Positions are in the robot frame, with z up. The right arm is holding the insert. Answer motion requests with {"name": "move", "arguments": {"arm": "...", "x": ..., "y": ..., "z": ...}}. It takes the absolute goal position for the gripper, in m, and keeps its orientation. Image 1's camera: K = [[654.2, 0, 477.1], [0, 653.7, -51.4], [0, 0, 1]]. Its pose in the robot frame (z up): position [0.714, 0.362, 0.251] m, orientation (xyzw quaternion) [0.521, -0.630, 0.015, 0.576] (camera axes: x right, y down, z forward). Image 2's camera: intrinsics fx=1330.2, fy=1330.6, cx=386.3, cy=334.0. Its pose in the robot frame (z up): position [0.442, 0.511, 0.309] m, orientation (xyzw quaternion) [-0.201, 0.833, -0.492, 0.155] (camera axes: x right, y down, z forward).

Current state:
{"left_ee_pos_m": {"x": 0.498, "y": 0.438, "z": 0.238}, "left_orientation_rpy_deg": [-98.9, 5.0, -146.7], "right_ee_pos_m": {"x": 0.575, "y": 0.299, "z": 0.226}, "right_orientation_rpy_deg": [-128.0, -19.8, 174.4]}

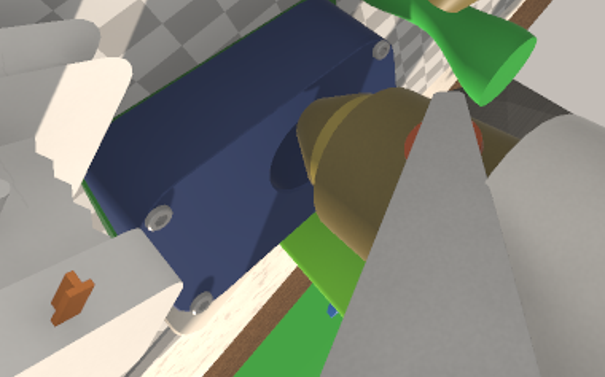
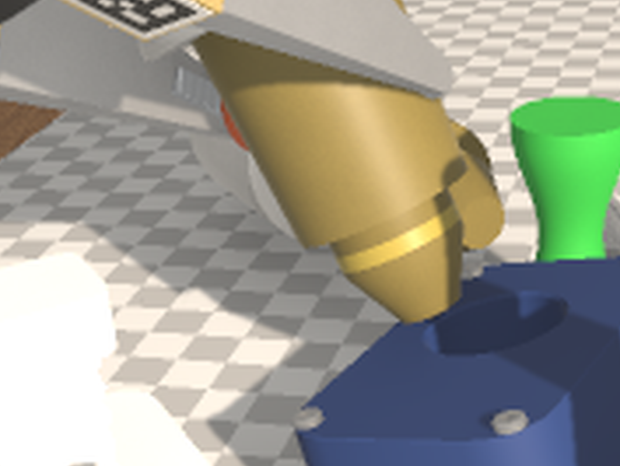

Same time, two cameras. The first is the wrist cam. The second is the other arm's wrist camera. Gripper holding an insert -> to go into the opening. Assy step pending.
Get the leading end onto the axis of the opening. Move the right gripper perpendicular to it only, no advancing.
{"name": "move", "arguments": {"arm": "right", "x": 0.562, "y": 0.299, "z": 0.229}}
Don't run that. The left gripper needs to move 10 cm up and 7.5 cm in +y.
{"name": "move", "arguments": {"arm": "left", "x": 0.498, "y": 0.513, "z": 0.338}}
